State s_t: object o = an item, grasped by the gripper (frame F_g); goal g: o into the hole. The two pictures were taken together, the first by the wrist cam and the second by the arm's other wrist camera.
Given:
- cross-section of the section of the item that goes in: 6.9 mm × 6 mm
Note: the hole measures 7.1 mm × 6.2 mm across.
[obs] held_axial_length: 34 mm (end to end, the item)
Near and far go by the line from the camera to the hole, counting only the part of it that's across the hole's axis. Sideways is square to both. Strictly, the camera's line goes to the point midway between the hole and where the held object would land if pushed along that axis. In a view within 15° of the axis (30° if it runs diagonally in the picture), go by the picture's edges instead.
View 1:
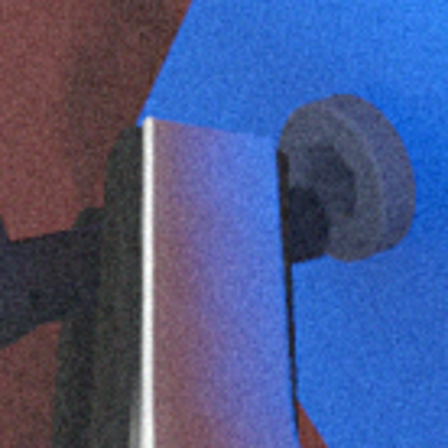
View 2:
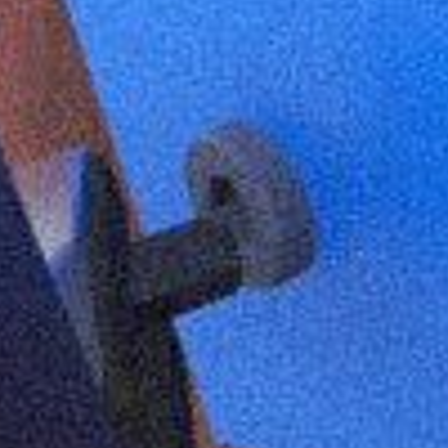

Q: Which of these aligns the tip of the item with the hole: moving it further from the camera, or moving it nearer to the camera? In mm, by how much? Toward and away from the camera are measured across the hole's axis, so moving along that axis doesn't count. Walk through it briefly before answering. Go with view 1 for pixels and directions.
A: View 1: tip at (309, 220), hole at (326, 183)
View 2: tip at (226, 251), hole at (228, 214)
Let g be the gap along the axis, d the offset away from view 1's camera, and s the offset downward in view 1
s ≈ 2.4 mm
In view 1 it looks 2.5 mm out along the axis: 0.78 g + 0.62 d - 0.01 s = 2.5
In view 2 it looks 2.6 mm across the axis (down is positive): 0.75 d + 0.66 s = 2.6
Solving: g = 2.2 mm, d = 1.4 mm
So: nearer, 1.4 mm
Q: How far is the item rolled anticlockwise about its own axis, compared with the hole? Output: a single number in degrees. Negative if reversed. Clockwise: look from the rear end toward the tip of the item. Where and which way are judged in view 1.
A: -8
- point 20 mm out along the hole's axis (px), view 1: (136, 249)
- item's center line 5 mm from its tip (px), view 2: (172, 271)
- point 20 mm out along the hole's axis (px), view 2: (23, 313)
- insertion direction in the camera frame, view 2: [0.85, -0.29, 0.45]
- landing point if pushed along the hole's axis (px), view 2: (247, 241)
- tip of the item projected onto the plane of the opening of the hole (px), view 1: (327, 213)
